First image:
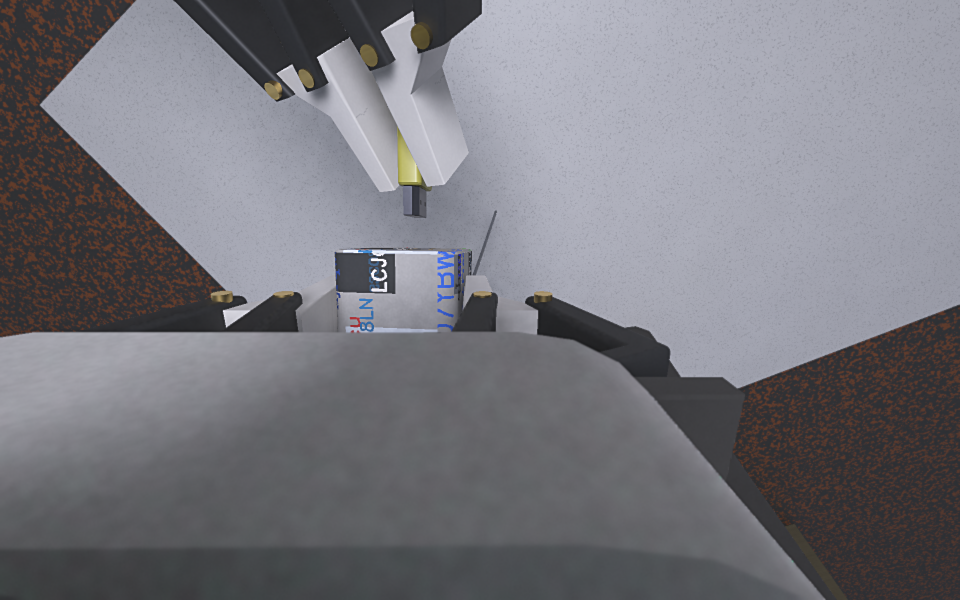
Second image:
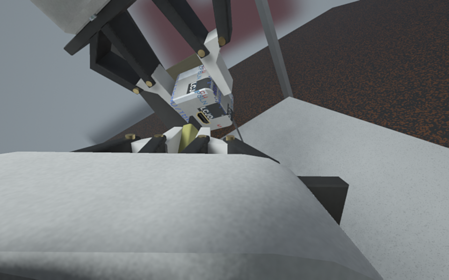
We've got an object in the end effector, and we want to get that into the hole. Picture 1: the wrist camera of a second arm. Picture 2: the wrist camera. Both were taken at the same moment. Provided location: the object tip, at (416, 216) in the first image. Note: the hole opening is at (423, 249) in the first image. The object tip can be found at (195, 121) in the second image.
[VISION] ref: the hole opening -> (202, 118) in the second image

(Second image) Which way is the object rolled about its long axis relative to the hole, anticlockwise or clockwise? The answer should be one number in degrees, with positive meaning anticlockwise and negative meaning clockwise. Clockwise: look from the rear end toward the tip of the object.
0
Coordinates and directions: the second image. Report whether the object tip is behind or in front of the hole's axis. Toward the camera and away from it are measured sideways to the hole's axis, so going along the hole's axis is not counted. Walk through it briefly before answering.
The second image: tip at (195, 121), hole at (202, 118)
The first image: tip at (416, 216), hole at (423, 249)
Let g be the gap along the axis, d the offset away from the second image's camera, and s the offset to the right in the second image
s ≈ -5.7 mm
In the second image it looks 3.1 mm out along the axis: 0.77 g + 0.64 d + 0.02 s = 3.1
In the first image it looks 10.3 mm out along the axis: 1.0 g + 0.02 d + 0.02 s = 10.3
Solving: g = 10.6 mm, d = -7.7 mm
=> in front
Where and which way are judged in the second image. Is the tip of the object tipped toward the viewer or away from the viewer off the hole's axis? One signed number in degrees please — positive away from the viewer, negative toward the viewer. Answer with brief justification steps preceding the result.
Tip at (195, 121)
10 mm back along its center line: (193, 131)
If it were straight, that would be at (193, 131)
The difference has a component of 0.0 px away from the viewer
At about 0.78 px/mm, that's 0.0 / 0.78 = 0.0 mm
Its rear end leans asin(0.0 / 10) = 0° that way
=> 0
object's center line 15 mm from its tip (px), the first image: (415, 168)
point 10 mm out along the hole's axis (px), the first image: (423, 220)
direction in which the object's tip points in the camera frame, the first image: [-0.02, 0.99, 0.15]
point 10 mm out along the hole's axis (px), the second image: (201, 128)
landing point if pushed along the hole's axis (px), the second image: (196, 111)
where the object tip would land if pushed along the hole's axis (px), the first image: (416, 249)
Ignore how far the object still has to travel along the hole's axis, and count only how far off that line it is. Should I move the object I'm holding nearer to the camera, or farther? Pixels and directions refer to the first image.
I should move it farther.
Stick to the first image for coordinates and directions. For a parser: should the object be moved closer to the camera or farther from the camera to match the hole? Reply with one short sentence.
It should be moved farther from the camera.
